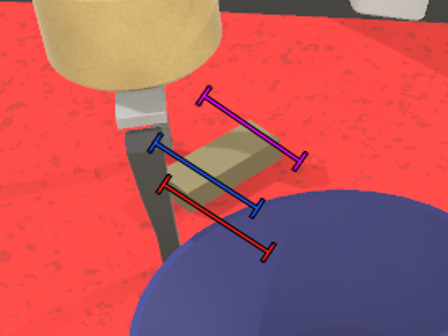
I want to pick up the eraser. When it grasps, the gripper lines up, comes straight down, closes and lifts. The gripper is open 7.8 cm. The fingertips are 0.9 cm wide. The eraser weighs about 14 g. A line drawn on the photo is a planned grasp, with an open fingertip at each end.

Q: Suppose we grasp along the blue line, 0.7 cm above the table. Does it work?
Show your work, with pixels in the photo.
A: Open fingertips: (155, 142) and (257, 208)
Way in: clear.
The fingers overlap it by 0.6 cm from their tips.
Width at the pads: 2.3 cm
Once gripped, the pads press on it head-on.
Weight: about 14 g
Center of mass: (221, 165), 1.1 cm horizontally from the middle of where it's gripped
The pads can hold that.
Answer: Yes.
